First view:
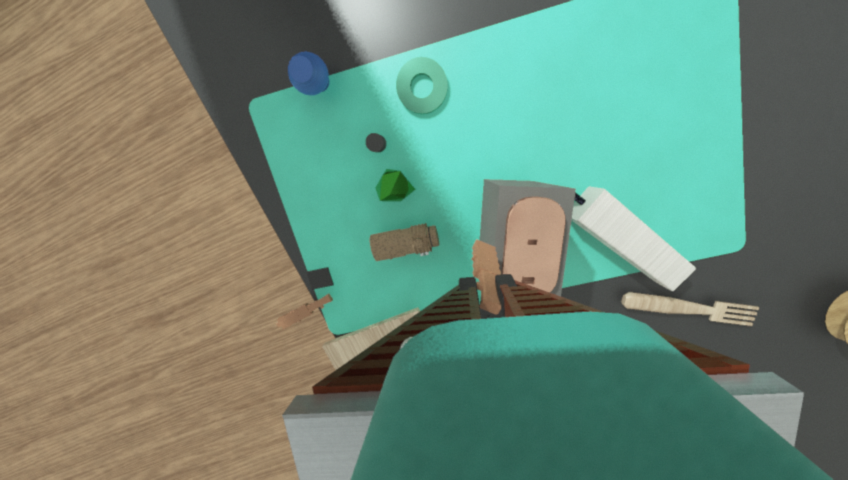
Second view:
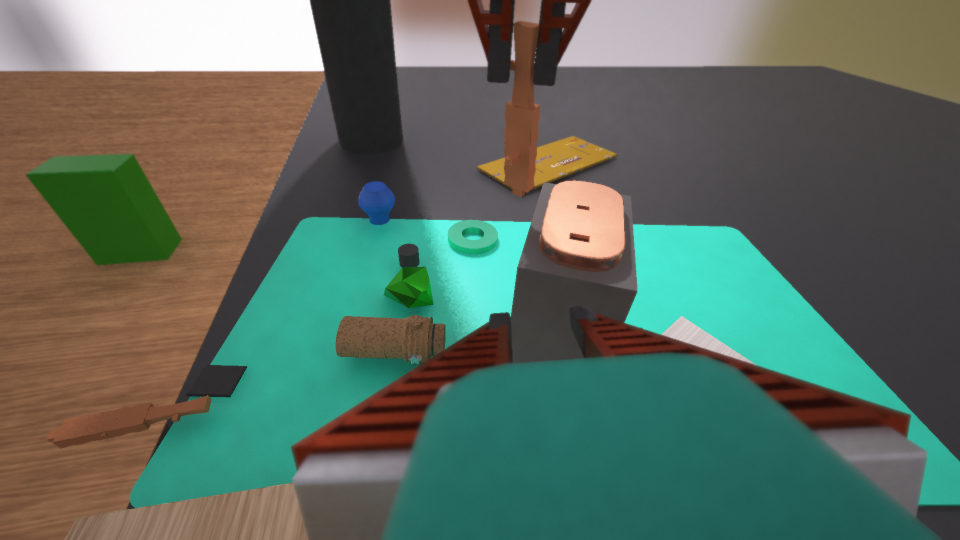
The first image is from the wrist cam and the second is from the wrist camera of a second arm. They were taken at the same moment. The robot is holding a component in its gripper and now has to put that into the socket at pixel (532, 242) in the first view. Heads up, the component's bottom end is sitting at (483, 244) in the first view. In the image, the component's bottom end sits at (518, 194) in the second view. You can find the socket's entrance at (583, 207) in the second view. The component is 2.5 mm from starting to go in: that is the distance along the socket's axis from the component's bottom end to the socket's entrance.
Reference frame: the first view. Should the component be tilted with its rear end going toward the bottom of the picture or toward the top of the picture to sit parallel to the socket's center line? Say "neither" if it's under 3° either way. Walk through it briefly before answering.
Tip at (483, 244)
50 mm back along its center line: (488, 288)
If it were straight, that would be at (494, 273)
The difference has a component of 15.4 px toward the bottom of the picture
At about 2.25 px/mm, that's 15.4 / 2.25 = 6.8 mm
Its rear end leans asin(6.8 / 50) = 8° that way, so its tip points toward the top of the picture
Answer: Up
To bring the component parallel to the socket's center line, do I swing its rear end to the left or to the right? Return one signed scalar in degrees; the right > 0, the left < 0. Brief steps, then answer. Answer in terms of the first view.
Tip at (483, 244)
50 mm back along its center line: (488, 288)
If it were straight, that would be at (494, 273)
The difference has a component of 5.3 px to the left
At about 2.4 px/mm, that's 5.3 / 2.4 = 2.2 mm
Its rear end leans asin(2.2 / 50) = 3° that way, so its tip points to the right
Answer: +3
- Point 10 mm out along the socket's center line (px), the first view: (536, 246)
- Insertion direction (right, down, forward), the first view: [0.05, -0.24, 0.97]
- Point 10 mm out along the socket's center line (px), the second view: (588, 186)
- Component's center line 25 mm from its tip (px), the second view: (521, 140)
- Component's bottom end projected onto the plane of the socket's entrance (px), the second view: (518, 199)
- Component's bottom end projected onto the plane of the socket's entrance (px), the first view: (483, 243)
